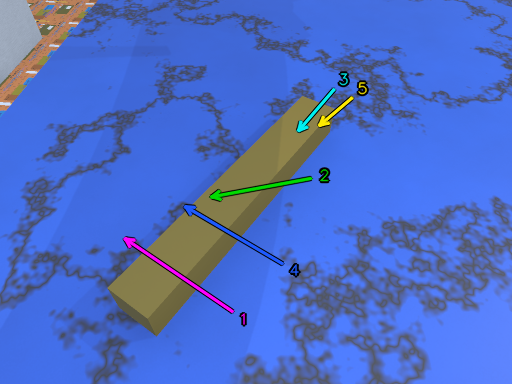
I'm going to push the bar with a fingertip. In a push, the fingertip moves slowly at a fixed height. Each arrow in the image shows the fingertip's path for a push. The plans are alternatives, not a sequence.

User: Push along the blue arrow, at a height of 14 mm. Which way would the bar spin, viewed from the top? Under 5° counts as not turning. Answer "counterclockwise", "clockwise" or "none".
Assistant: clockwise

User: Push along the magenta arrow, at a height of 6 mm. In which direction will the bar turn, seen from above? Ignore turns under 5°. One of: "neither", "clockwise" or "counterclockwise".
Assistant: clockwise
